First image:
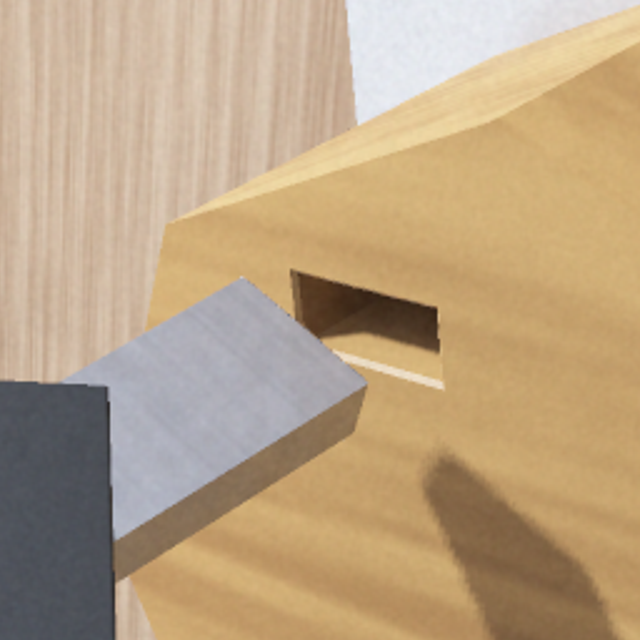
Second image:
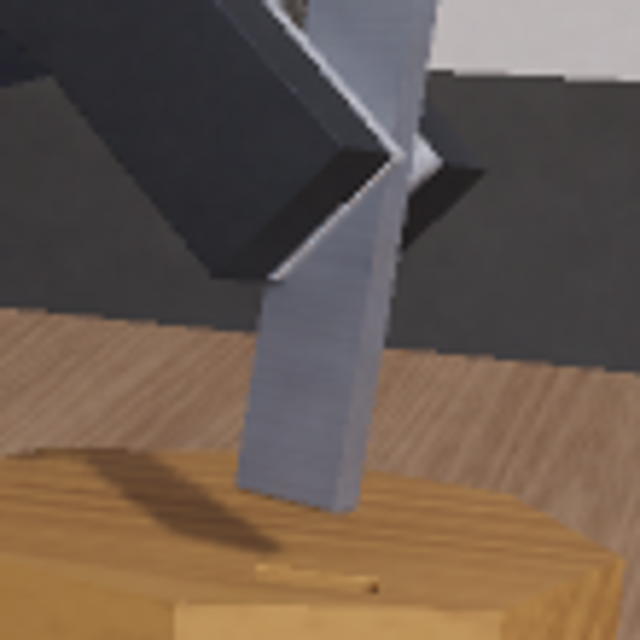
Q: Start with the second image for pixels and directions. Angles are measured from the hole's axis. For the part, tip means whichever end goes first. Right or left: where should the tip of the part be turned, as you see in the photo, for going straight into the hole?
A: right
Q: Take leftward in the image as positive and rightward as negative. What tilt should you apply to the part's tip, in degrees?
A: -5°
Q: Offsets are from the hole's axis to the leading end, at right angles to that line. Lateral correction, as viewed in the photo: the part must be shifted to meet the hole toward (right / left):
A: Right
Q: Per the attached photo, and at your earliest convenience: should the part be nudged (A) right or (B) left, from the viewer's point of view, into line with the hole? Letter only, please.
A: A
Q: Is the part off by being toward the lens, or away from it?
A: Toward the lens, 2.1 mm.
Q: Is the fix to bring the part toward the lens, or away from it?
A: Away from the lens, 2.1 mm.
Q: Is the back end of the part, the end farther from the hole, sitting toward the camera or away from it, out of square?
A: Away from it
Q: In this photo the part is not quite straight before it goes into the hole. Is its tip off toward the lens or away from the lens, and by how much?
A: Toward the lens, 3°
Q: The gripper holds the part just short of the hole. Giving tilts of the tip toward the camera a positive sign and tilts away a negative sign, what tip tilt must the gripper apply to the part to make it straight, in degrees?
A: -3°
